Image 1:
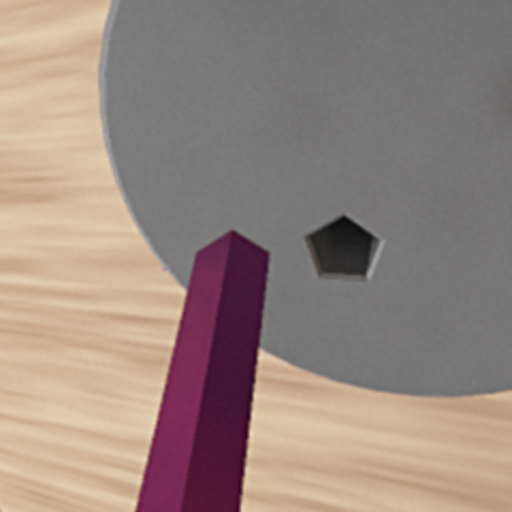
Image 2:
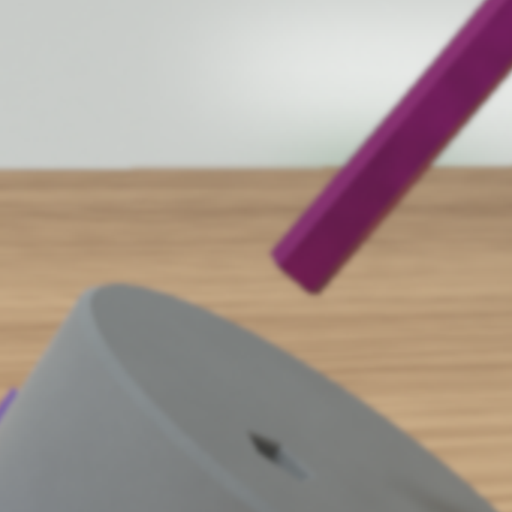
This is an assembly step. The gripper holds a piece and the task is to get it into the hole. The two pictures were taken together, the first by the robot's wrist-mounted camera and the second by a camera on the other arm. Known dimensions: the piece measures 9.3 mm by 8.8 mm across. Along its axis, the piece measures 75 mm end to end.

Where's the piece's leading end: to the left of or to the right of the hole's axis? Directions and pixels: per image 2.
Left

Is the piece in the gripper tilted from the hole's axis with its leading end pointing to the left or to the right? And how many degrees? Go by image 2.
6 deg left

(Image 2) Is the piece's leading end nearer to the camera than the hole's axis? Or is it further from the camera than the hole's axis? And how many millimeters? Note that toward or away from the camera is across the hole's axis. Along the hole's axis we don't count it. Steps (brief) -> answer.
Image 2: leading end at [293, 276], hole at [281, 456]
Image 1: leading end at [233, 262], hole at [344, 250]
Let g be the gap along the axis, d the offset away from image 2's camera, and s the offset to the right in image 2
s ≈ -12.9 mm
In image 2 it looks 21.5 mm out along the axis: 0.97 g + 0.25 d + 0.01 s = 21.5
In image 1 it looks 4.2 mm out along the axis: 0.53 g - 0.84 d - 0.04 s = 4.2
Solving: g = 20.2 mm, d = 8.3 mm
Answer: 8.3 mm further
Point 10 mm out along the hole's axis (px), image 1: [336, 289]
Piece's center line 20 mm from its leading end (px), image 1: [215, 365]
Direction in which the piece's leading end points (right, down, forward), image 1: [-0.01, -0.35, 0.94]
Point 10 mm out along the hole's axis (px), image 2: [322, 398]
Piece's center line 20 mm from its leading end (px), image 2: [389, 164]
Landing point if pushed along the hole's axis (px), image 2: [214, 392]
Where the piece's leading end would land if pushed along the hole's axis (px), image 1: [262, 185]

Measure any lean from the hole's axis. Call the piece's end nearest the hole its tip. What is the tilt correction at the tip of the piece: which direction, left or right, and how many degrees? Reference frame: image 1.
Right, 6°

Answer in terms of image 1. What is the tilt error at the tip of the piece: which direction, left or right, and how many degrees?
Left, 6°
